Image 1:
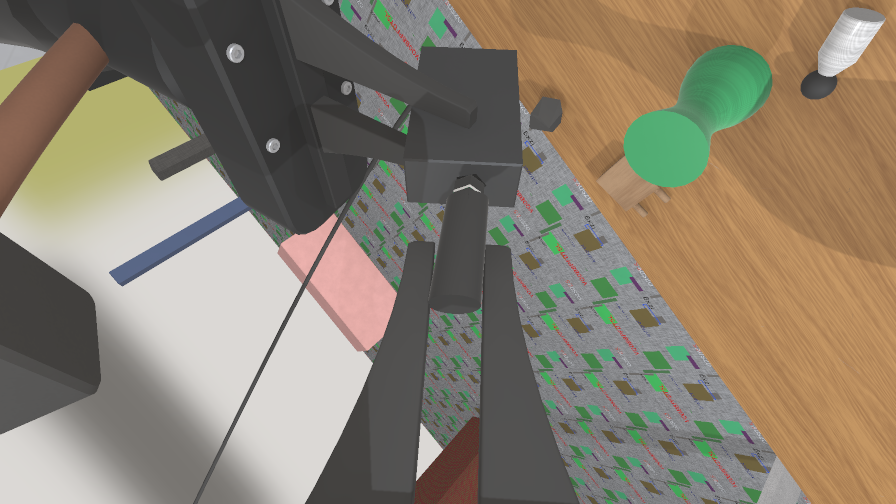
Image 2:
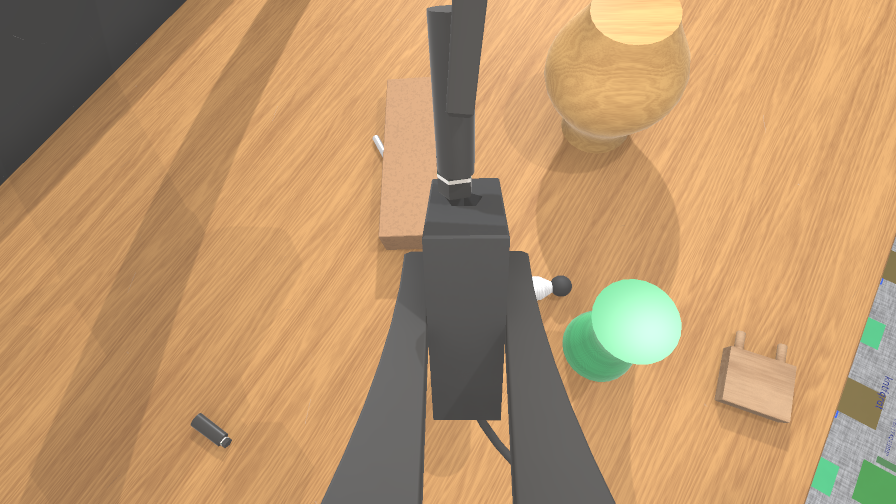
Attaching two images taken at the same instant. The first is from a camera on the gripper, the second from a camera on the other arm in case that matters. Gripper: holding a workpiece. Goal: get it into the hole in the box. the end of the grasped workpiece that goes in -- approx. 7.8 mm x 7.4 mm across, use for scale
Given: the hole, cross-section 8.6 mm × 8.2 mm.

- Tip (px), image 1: (469, 185)
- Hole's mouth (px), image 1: (469, 184)
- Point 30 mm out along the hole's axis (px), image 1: (465, 279)
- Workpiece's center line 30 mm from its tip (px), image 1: (457, 280)
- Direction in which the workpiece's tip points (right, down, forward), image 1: [0.12, -0.81, 0.58]
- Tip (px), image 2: (456, 192)
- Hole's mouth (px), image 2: (463, 199)
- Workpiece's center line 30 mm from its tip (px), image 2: (451, 46)
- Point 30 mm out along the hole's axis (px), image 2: (462, 54)
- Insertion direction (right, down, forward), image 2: [0.03, 0.86, 0.51]
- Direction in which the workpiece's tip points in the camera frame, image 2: [0.04, 0.83, 0.56]
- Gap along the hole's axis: 2 mm
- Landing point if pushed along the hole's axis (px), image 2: (456, 199)
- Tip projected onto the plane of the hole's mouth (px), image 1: (469, 180)

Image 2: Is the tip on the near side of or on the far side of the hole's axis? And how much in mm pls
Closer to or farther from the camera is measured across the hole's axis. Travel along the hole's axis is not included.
0 mm

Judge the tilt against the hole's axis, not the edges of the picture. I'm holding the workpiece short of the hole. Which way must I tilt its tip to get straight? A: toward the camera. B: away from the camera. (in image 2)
A

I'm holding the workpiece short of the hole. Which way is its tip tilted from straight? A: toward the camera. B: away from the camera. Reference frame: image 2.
B

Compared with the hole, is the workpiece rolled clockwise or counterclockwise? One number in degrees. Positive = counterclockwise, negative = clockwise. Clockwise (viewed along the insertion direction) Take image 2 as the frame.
15

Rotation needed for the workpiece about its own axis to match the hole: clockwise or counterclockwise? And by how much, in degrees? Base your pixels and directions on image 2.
Clockwise, 15 degrees

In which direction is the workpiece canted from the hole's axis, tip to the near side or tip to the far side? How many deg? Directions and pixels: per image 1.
Far side, 1 degree

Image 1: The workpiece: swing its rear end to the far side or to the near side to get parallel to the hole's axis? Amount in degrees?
Far side, 1 degree
